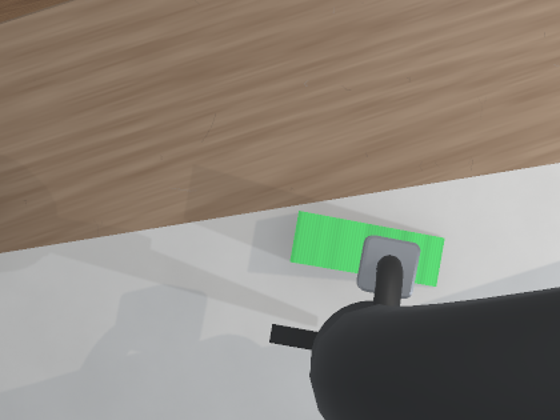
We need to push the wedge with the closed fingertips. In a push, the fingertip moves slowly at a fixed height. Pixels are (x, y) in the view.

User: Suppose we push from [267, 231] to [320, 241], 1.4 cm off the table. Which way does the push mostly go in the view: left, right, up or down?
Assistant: right

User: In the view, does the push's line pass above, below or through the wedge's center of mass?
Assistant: Through it

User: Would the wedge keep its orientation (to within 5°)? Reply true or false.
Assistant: true
